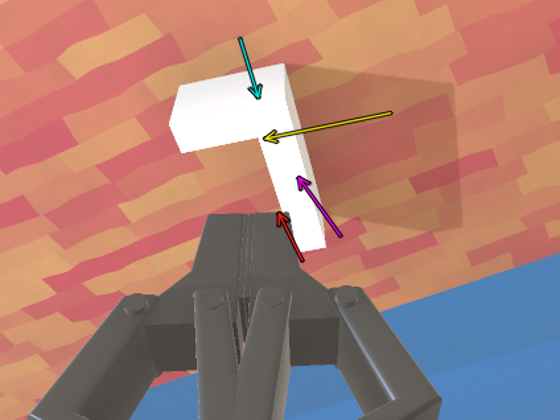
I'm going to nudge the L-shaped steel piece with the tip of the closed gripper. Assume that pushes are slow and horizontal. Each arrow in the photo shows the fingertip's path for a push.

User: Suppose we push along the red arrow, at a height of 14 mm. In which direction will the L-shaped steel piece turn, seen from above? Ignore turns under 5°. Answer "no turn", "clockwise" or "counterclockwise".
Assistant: no turn
